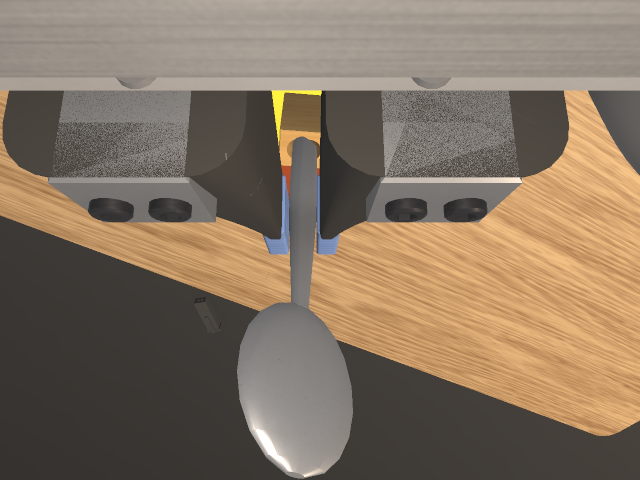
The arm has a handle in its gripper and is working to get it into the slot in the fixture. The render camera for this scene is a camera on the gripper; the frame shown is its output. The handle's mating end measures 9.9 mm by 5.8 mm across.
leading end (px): (304, 141)
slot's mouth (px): (303, 150)
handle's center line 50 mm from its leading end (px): (302, 212)
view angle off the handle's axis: 25.9 degrees
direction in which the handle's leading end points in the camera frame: [0.00, -0.60, 0.80]

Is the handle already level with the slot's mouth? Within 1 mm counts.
yes
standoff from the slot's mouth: 0.7 mm
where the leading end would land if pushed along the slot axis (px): (304, 141)
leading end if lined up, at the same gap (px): (303, 151)

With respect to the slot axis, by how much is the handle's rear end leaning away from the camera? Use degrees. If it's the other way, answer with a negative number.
-1.3

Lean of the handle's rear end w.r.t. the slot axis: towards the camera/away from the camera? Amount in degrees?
towards, 1.3 degrees

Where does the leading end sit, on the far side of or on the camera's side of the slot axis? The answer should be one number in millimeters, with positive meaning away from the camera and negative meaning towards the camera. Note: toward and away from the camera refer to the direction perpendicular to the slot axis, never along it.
-4.1

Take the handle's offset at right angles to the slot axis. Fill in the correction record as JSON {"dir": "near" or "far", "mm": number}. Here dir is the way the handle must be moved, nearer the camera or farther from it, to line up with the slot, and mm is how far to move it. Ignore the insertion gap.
{"dir": "far", "mm": 4.1}

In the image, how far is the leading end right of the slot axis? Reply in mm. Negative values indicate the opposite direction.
+0.3

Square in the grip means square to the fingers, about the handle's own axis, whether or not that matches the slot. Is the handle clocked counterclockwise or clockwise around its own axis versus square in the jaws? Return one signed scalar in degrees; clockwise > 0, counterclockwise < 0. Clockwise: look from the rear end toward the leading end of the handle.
+31.2

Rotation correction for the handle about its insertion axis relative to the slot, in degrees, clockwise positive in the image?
-26.2

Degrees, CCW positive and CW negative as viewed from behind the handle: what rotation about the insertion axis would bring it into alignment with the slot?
26.2°
